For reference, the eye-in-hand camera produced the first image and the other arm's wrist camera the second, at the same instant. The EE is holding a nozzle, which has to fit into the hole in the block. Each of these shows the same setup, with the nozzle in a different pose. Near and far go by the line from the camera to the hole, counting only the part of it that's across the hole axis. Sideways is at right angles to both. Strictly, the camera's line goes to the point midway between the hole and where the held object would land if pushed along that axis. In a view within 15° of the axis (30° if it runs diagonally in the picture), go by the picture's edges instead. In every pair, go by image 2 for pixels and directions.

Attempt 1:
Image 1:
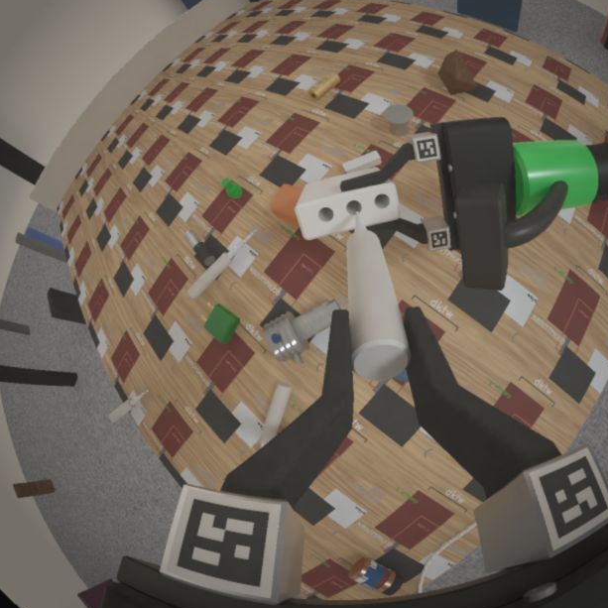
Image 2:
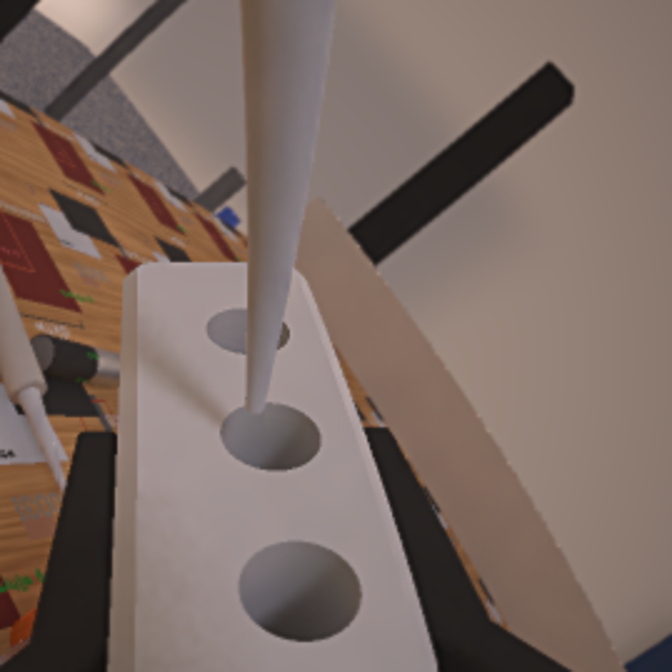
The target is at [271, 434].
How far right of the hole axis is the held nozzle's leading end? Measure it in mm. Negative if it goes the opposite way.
-2.0

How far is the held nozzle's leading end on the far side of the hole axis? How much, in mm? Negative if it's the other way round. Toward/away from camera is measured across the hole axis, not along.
-1.9

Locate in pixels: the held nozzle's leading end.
[254, 407]

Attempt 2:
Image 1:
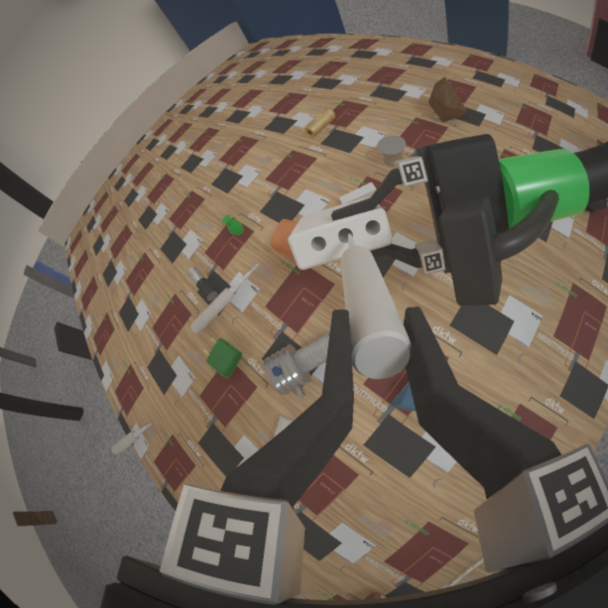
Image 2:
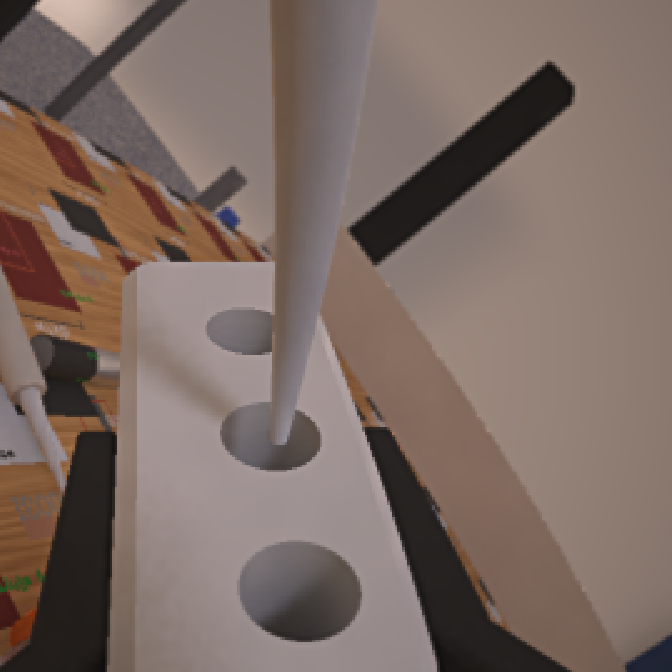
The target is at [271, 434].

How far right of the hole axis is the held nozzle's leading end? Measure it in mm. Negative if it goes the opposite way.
0.8

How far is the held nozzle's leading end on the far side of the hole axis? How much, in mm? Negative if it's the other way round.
-2.6

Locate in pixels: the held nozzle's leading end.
[278, 438]

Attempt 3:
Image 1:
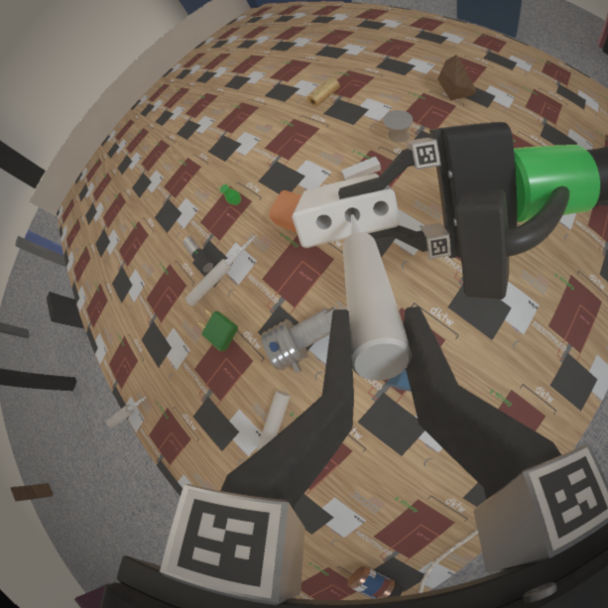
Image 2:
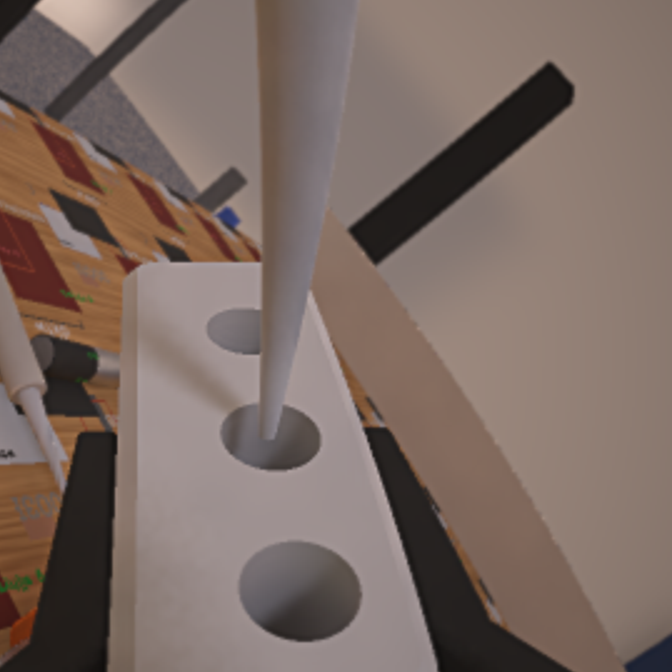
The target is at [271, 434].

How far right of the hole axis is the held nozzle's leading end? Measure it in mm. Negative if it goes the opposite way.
-0.4

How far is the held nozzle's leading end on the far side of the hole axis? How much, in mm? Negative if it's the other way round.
-0.2

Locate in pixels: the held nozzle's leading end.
[266, 434]

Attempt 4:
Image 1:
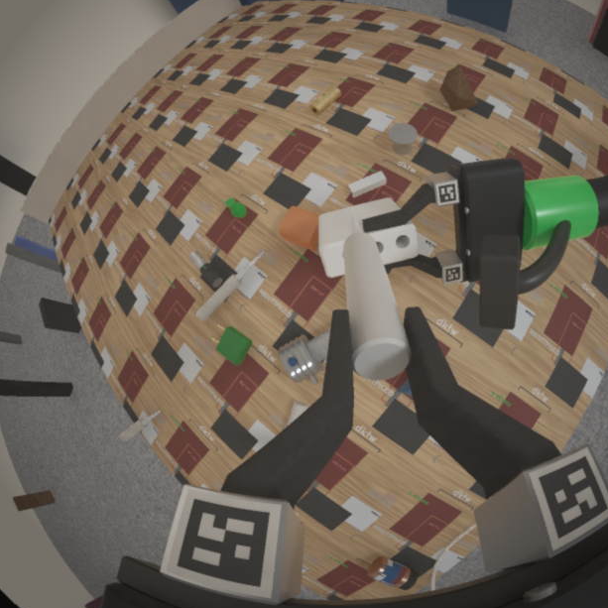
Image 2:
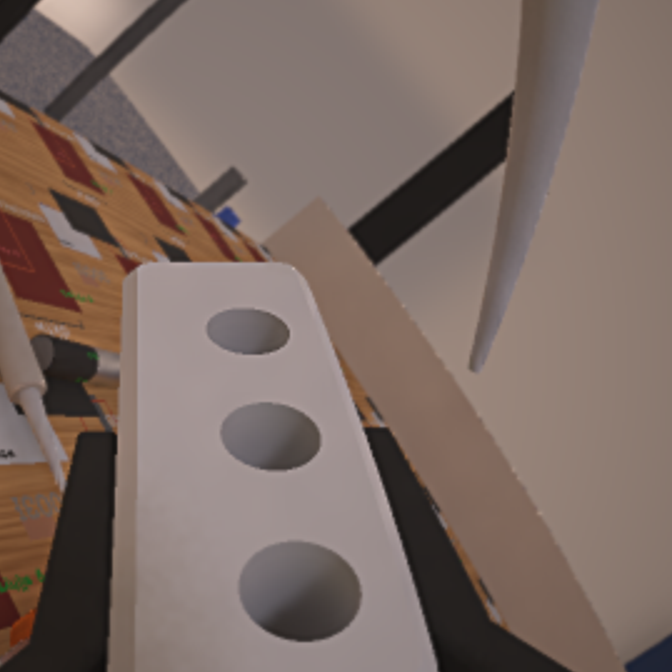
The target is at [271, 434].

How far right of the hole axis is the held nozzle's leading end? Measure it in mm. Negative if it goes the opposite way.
20.7

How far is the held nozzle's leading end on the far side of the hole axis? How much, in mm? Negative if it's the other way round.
21.2

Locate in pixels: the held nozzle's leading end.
[474, 368]
